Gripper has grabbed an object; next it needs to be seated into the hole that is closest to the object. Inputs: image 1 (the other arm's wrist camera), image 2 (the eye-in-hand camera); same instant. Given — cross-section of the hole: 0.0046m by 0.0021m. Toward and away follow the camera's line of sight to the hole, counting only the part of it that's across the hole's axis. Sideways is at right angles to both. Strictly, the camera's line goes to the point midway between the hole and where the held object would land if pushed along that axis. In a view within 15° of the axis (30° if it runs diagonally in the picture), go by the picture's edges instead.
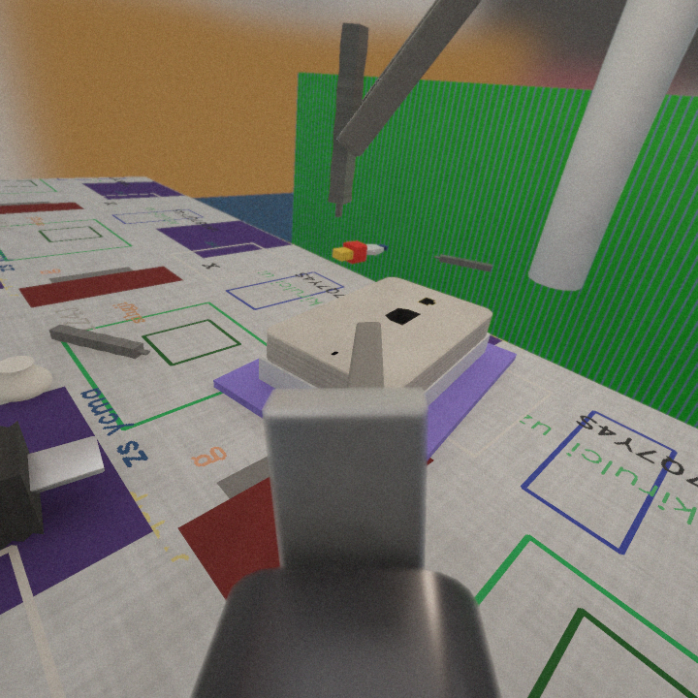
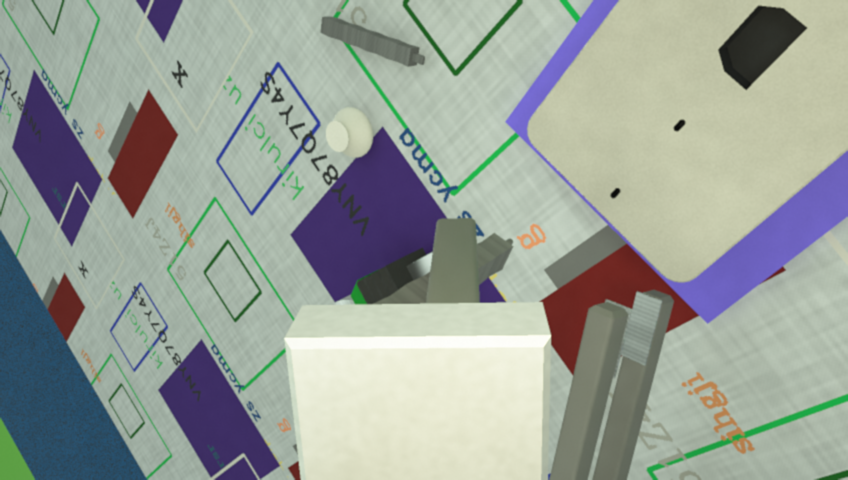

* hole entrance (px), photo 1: (334, 353)
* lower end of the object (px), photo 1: (338, 216)
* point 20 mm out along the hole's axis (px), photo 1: (338, 317)
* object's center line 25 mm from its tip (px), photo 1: (344, 152)
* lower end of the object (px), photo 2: (509, 244)
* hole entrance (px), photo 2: (615, 193)
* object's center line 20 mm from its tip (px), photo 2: (471, 268)
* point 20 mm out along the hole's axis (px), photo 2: (592, 207)
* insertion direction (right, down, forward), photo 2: [0.61, -0.29, 0.74]
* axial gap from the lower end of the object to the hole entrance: 68 mm
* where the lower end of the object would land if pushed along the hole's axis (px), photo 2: (603, 189)
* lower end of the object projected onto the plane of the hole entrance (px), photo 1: (326, 352)

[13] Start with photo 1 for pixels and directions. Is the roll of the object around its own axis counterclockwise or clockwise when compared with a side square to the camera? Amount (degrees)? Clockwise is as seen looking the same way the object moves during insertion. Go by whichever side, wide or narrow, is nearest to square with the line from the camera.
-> Unclear from this view: probably between 31 deg clockwise and 15 deg counterclockwise. A closer look or another angle would help.

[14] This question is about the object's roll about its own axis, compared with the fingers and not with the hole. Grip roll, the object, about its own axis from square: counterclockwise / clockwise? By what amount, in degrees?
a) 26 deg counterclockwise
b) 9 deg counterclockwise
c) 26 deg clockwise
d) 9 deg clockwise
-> c

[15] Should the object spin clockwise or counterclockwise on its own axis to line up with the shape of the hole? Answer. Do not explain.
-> clockwise

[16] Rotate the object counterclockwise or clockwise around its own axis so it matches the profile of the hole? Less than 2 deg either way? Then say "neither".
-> clockwise

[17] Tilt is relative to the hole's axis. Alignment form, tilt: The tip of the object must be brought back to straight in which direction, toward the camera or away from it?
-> The tip must be brought back 2° toward the camera.
